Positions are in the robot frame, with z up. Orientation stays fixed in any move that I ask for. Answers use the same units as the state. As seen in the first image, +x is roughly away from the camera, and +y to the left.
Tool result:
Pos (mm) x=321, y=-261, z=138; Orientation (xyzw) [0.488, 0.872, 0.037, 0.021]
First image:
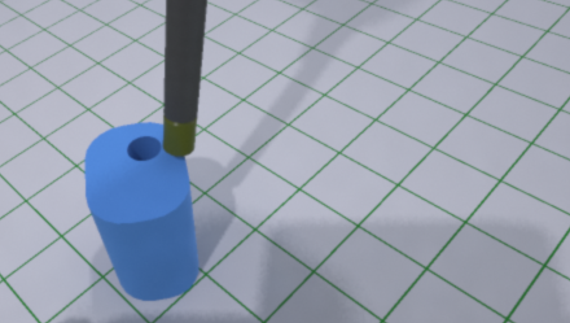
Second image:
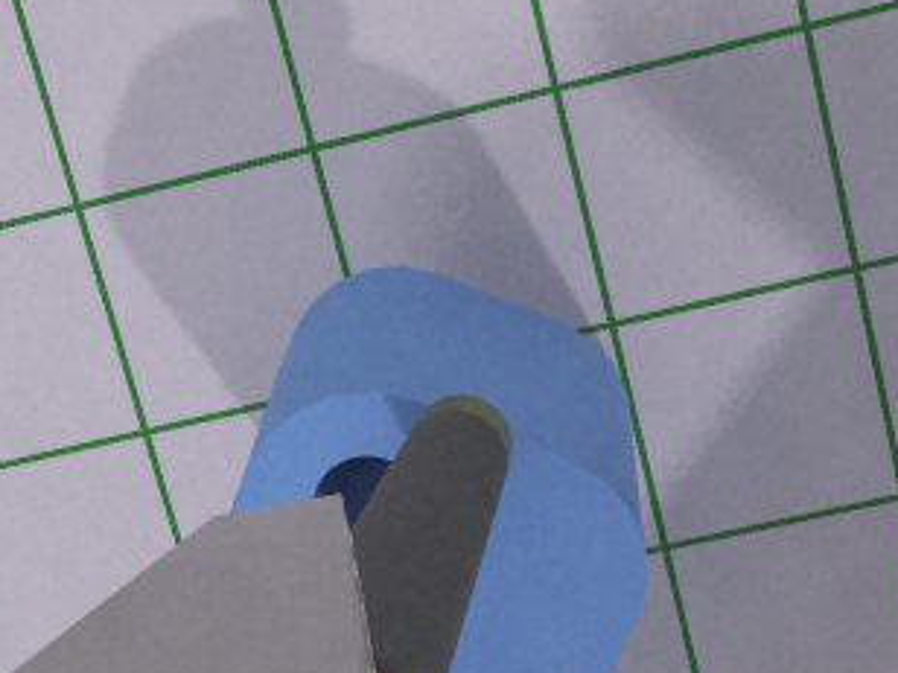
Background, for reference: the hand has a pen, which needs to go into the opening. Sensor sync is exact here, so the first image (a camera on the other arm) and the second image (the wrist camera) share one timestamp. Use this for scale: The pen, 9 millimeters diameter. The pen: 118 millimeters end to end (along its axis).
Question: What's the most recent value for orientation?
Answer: [0.488, 0.872, 0.037, 0.021]
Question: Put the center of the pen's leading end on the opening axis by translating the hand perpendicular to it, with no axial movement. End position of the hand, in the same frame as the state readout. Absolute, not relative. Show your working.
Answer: Now at x=321, y=-261, z=138
Move by x=5, y=10, z=0
x: 321 + 5 = 326
y: -261 + 10 = -251
z: 138 + 0 = 138
Final answer: x=326, y=-251, z=138
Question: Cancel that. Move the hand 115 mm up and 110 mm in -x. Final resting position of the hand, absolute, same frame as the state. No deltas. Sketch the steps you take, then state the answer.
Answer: Now at x=321, y=-261, z=138
Move by x=-110, y=0, z=115
x: 321 - 110 = 211
y: -261 + 0 = -261
z: 138 + 115 = 253
Final answer: x=211, y=-261, z=253
